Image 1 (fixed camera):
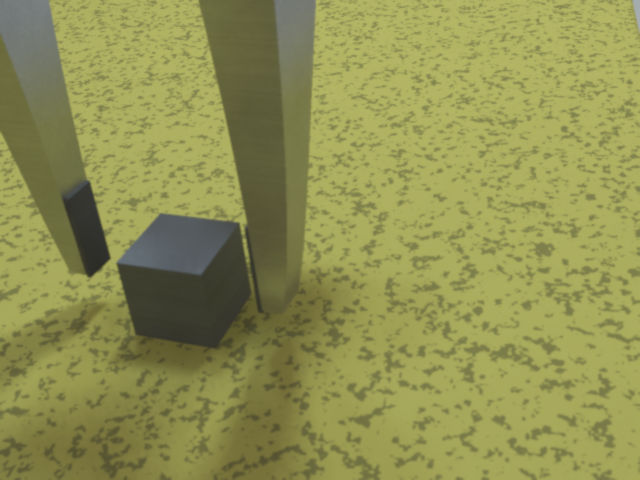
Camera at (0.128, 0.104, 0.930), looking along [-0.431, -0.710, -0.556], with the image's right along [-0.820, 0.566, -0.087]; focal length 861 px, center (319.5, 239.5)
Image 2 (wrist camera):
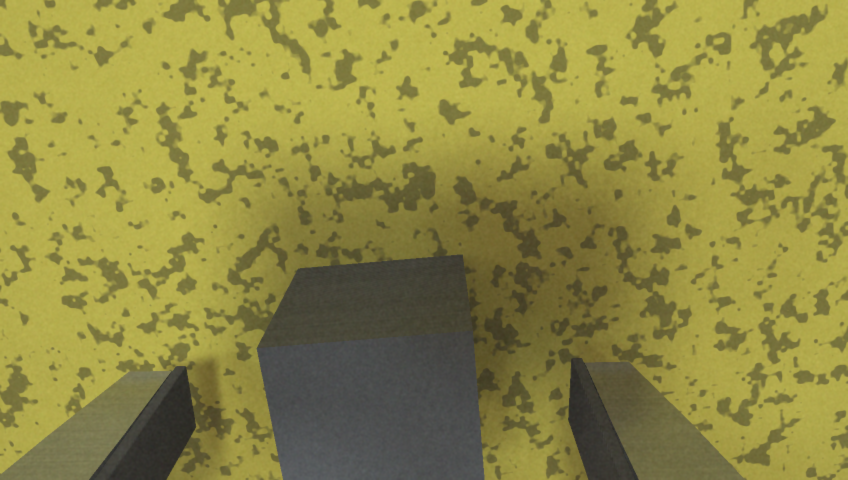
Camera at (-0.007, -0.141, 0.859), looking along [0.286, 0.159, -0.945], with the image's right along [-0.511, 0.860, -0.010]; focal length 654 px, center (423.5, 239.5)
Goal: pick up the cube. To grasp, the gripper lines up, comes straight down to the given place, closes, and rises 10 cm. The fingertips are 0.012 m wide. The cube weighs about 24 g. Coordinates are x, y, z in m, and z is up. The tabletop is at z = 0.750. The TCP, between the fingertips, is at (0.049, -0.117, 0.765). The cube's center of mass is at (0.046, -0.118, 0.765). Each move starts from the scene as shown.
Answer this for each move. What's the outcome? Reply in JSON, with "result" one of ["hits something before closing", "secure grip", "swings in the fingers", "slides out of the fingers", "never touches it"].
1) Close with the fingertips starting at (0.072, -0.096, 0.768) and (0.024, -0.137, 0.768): {"result": "secure grip"}
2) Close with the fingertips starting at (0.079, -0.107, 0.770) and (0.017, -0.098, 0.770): {"result": "slides out of the fingers"}
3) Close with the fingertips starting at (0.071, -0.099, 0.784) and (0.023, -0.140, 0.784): {"result": "never touches it"}
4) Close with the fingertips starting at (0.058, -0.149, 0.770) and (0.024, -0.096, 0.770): {"result": "secure grip"}
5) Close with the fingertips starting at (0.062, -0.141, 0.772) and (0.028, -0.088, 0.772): {"result": "secure grip"}
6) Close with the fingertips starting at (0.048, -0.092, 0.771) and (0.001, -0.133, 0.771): {"result": "slides out of the fingers"}
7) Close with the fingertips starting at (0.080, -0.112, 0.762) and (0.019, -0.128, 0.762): {"result": "secure grip"}
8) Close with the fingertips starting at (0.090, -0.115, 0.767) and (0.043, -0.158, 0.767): {"result": "never touches it"}
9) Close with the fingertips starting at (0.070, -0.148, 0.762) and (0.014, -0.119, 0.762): {"result": "slides out of the fingers"}
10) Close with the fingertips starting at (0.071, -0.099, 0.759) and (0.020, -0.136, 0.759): {"result": "secure grip"}
